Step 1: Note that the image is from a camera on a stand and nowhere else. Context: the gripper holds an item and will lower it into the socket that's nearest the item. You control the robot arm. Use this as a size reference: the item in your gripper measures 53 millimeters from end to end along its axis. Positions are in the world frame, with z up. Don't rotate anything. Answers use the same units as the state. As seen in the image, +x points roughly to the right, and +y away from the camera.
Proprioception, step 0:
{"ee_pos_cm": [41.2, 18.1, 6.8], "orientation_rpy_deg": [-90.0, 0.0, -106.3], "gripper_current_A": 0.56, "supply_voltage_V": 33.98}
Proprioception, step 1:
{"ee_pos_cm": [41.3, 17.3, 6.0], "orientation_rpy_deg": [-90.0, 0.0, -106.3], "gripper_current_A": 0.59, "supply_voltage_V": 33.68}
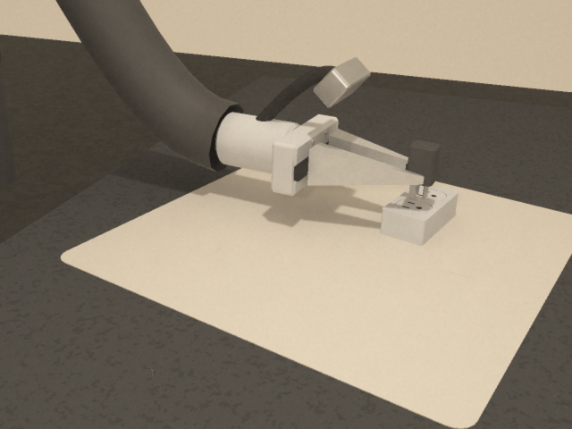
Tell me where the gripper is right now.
[41.3, 17.3, 6.0]
